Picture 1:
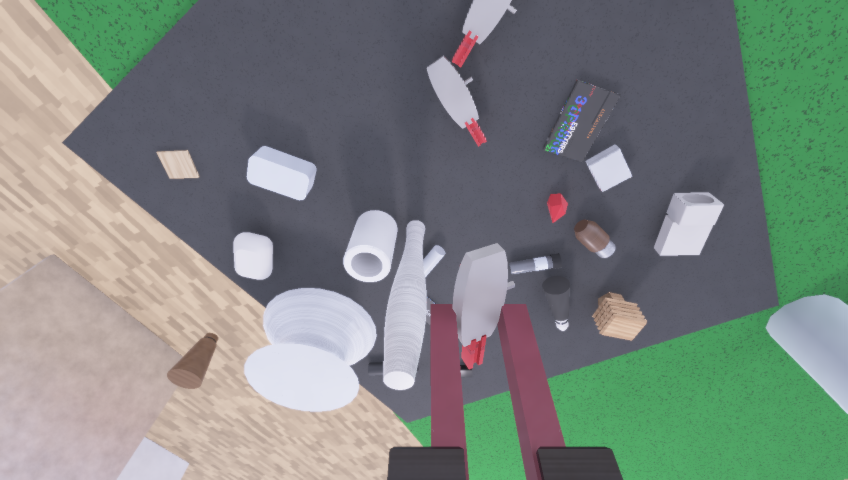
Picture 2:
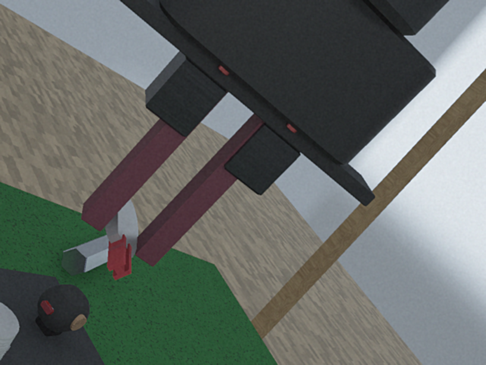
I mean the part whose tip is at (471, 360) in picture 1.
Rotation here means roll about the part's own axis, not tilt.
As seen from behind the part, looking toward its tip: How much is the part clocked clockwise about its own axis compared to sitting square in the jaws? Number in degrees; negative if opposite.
-25
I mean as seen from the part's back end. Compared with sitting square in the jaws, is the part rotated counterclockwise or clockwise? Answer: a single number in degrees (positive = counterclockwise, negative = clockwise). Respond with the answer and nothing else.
25
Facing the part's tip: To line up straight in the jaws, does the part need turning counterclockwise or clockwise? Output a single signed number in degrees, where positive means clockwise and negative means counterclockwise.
-25
